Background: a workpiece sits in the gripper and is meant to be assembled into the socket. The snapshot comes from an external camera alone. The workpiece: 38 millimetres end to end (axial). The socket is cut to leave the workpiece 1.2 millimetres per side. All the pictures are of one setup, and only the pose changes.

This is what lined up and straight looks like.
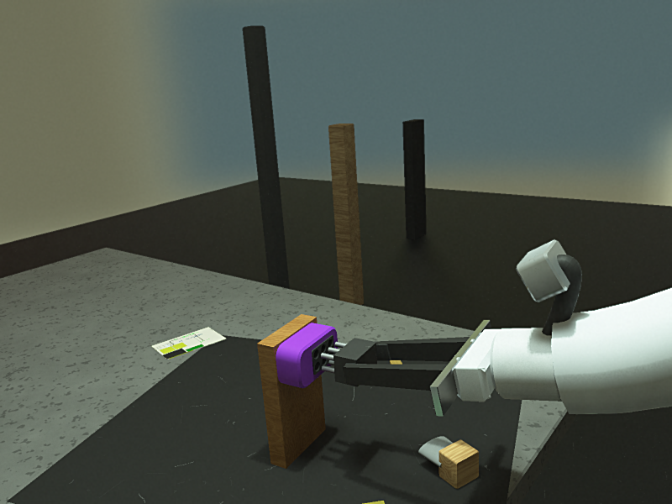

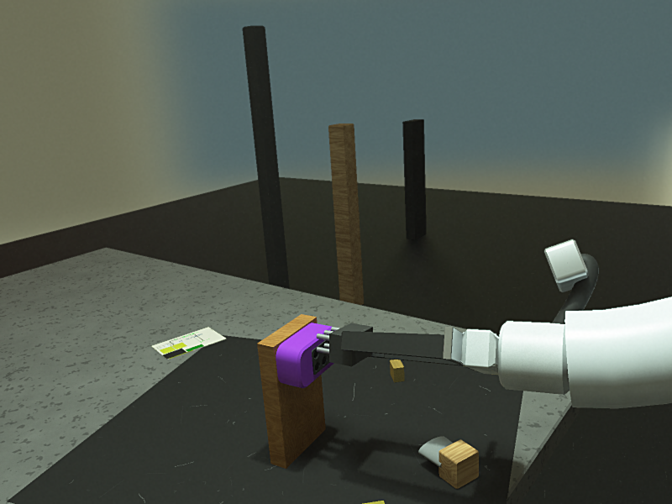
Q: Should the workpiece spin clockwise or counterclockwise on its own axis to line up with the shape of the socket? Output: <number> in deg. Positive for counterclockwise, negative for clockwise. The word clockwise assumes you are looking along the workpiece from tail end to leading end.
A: +9
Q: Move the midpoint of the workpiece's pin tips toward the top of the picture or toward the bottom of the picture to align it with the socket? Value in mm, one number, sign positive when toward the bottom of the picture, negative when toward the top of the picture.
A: +13.6
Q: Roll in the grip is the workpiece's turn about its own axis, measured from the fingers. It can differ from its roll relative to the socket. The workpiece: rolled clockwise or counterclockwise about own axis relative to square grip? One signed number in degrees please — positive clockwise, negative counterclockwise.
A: -23
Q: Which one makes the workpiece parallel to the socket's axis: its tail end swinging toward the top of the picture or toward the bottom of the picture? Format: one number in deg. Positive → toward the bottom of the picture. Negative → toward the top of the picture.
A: +1
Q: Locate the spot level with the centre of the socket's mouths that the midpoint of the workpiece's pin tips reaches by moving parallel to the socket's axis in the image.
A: (322, 338)

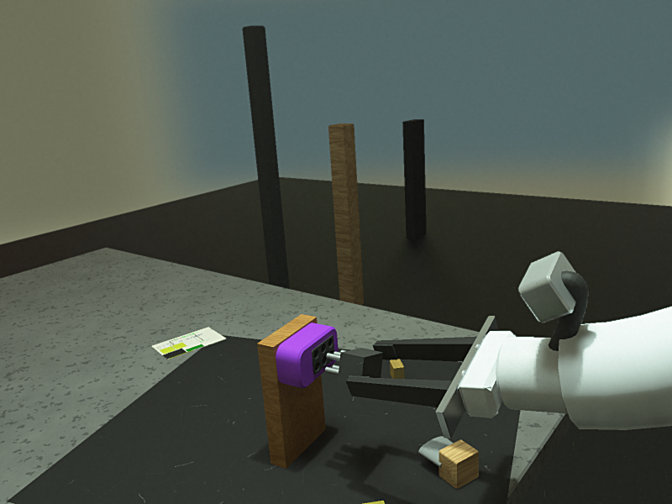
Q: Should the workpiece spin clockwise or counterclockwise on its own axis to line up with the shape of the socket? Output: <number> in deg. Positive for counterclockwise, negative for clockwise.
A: +19
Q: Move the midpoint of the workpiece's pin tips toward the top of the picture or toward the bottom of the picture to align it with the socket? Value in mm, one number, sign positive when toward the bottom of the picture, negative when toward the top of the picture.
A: -3.4
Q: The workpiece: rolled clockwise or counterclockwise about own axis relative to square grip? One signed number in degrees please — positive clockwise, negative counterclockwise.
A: +29
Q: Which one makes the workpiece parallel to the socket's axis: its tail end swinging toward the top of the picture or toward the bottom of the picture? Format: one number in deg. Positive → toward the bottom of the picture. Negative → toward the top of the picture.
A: 0
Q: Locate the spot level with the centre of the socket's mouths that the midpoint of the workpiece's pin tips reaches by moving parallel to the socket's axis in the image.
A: (321, 358)
